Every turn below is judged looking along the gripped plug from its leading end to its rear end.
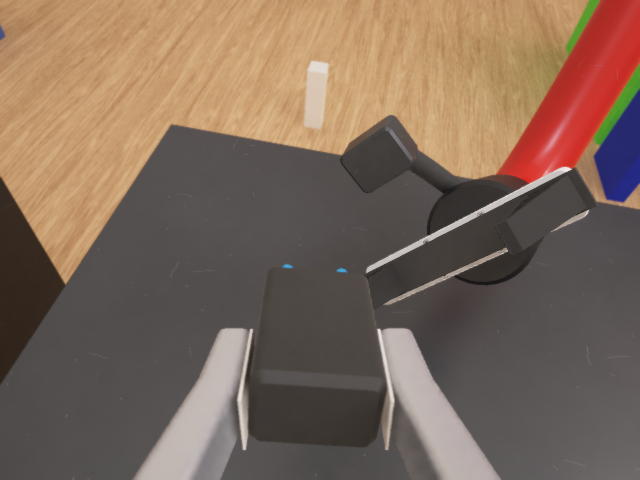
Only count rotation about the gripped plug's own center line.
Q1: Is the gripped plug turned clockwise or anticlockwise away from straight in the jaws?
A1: Anticlockwise
